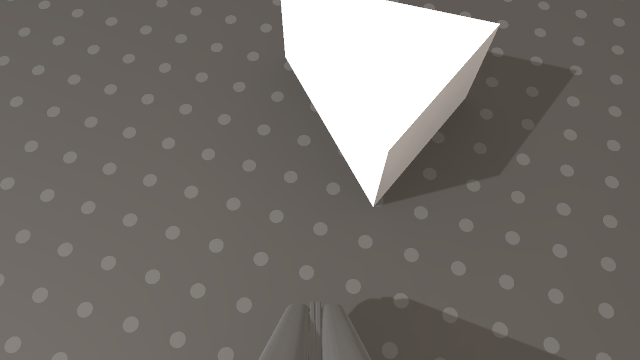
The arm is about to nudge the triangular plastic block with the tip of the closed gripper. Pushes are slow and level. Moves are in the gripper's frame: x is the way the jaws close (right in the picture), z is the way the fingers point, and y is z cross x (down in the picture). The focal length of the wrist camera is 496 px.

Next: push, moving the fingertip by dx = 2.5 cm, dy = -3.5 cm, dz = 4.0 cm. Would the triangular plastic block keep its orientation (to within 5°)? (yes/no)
no

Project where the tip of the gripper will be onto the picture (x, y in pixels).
(418, 98)

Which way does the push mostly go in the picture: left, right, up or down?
up

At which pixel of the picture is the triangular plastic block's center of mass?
(379, 84)

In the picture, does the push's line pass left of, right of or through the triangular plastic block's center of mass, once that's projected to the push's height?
Right of it

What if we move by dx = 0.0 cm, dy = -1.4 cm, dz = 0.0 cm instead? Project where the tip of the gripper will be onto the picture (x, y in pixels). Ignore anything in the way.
(315, 261)
